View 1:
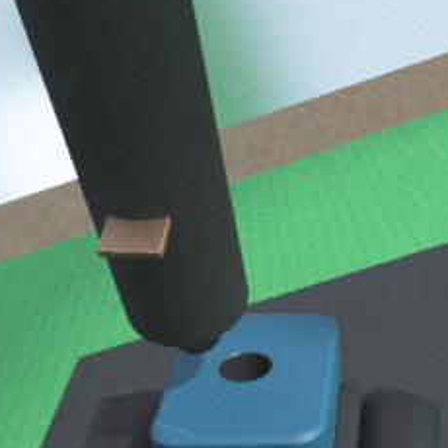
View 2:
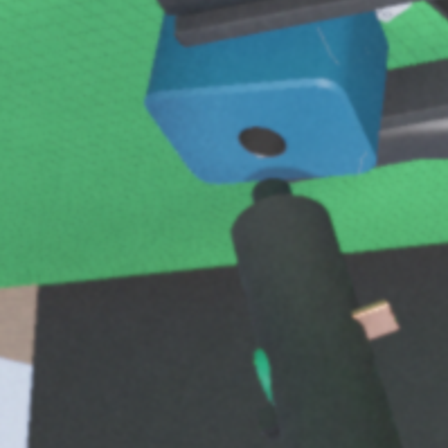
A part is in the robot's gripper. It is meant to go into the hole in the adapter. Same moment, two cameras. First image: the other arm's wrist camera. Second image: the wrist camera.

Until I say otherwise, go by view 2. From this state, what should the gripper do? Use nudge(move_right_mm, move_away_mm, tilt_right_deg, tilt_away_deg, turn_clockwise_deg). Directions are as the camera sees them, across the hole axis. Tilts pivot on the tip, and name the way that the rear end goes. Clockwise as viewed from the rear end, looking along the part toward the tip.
nudge(-1.6, -3.6, -18, 10, 0)
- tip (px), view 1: [198, 336]
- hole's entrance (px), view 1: [245, 366]
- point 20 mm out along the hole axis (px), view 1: [223, 159]
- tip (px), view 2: [271, 191]
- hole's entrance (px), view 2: [262, 142]
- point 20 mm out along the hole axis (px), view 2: [234, 312]
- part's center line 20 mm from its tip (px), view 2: [314, 344]
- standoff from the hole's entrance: 3.1 mm
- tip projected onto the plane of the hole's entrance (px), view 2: [274, 166]
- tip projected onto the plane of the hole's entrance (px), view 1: [201, 365]

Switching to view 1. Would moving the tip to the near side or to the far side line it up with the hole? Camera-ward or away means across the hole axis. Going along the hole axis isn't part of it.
near side

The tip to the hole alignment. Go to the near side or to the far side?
near side
